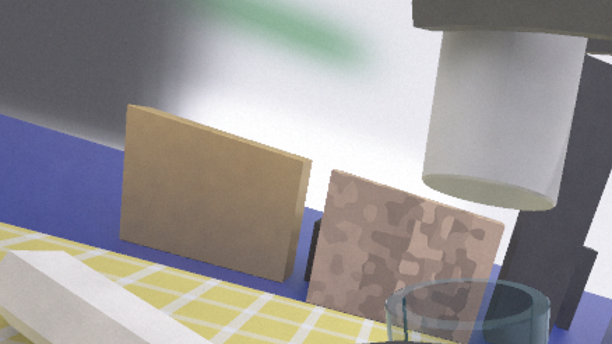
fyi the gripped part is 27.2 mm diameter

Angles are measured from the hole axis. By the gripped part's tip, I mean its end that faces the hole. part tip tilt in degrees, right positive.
-10

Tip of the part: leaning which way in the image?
Left

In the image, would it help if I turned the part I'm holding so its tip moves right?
Yes

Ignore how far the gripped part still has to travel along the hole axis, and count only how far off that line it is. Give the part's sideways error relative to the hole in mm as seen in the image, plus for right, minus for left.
+4 mm

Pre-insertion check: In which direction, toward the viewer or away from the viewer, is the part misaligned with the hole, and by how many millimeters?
Away from the viewer, 3 mm

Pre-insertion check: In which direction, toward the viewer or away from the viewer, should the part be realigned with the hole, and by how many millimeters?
Toward the viewer, 3 mm

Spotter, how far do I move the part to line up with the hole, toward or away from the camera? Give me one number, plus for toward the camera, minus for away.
+3 mm

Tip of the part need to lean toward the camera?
No

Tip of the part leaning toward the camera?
Yes
